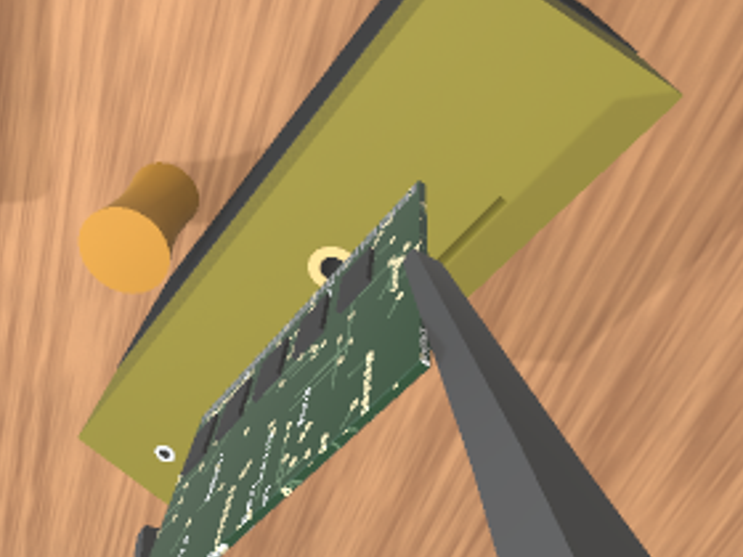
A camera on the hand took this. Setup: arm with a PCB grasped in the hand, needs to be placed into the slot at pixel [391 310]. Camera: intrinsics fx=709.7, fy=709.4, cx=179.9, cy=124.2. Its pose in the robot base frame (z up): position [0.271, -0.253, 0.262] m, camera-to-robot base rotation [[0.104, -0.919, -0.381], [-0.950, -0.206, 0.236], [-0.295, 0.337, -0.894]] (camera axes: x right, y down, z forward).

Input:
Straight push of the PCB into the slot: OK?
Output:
Not yet. Move the PCB 20.3 mm right and 14.9 mm away from the camera. Then slide it straight in.

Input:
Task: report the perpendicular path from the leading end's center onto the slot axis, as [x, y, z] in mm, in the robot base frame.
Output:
[-13.3, -21.4, 0.0]

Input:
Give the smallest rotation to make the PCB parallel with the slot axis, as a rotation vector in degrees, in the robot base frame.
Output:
[0, 0, 0]

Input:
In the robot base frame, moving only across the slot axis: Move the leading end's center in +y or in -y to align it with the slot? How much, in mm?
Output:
21.4 mm -y
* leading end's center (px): [301, 313]
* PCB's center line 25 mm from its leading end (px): [282, 390]
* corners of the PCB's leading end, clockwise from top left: [412, 186], [419, 191], [211, 415], [206, 411]
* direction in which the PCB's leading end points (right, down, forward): [0.29, -0.34, 0.89]
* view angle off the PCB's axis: 35.4°
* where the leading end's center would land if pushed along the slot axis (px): [318, 245]
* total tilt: 0.0°
